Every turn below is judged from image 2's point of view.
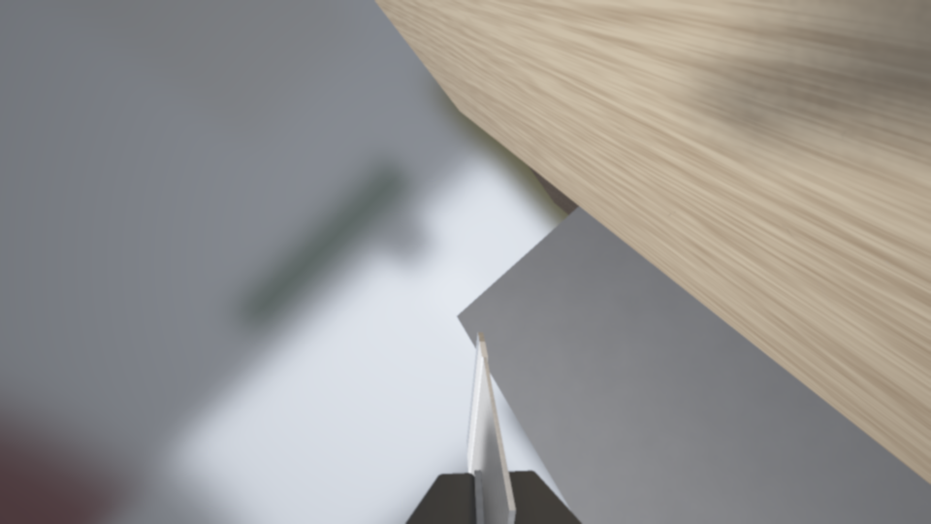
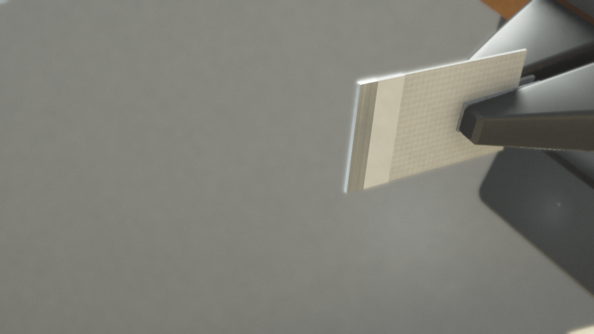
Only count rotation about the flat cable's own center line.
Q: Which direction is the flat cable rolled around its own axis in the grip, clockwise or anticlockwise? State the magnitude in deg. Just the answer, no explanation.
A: Anticlockwise, 7 degrees
